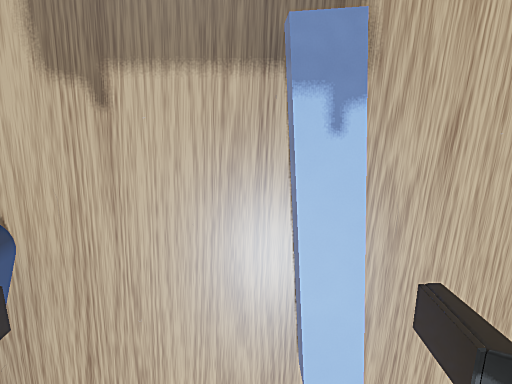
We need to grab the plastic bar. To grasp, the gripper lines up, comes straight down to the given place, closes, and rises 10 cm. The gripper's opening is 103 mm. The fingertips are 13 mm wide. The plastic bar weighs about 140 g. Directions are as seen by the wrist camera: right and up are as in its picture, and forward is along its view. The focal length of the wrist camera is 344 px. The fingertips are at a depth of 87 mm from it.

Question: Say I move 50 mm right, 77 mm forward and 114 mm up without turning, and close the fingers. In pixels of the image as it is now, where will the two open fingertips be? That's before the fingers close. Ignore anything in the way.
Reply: (230, 14) and (445, 15)

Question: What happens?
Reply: It's held firmly, and lifts cleanly.
